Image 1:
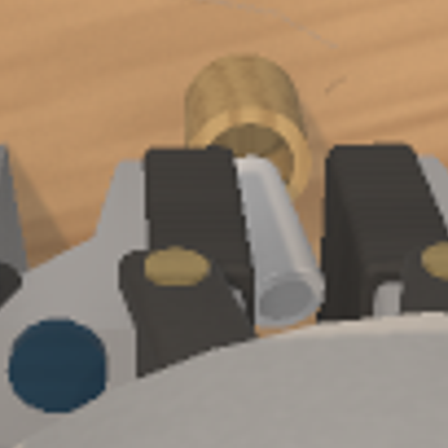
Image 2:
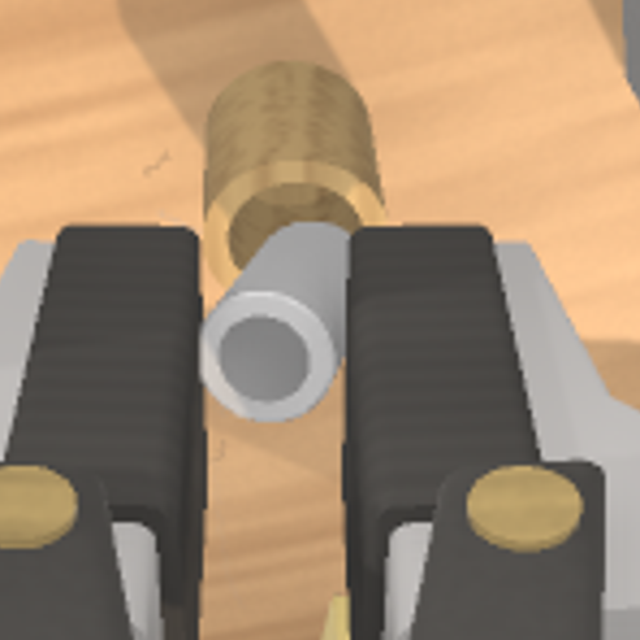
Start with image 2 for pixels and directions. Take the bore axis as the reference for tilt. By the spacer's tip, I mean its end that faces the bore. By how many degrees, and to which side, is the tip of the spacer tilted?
12° to the right

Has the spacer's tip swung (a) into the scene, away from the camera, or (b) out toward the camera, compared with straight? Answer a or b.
a

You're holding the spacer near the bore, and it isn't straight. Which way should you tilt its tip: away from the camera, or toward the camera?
toward

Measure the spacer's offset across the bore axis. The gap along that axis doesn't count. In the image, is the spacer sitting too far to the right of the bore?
Yes
